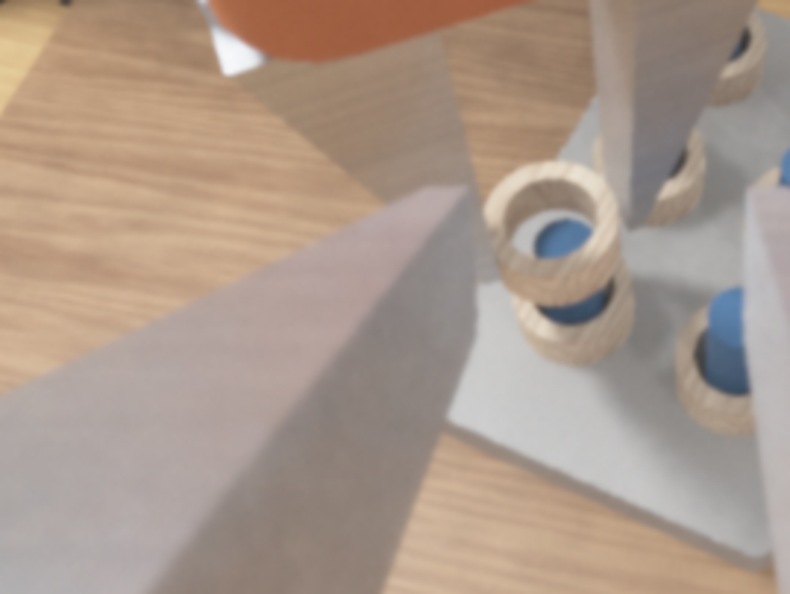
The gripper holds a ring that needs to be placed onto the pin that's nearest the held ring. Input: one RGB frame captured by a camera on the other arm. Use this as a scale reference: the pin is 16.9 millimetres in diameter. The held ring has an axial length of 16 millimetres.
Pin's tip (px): (565, 245)
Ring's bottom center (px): (556, 248)
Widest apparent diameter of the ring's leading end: 130 px
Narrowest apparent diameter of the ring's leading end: 111 px
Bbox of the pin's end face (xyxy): [532, 218, 597, 274]
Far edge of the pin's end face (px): (560, 218)
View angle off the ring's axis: 30 degrees
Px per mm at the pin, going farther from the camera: 3.3
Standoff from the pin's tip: 0 mm
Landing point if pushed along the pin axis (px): (556, 249)
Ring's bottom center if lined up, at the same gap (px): (565, 245)
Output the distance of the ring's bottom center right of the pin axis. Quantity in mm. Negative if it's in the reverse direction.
-2
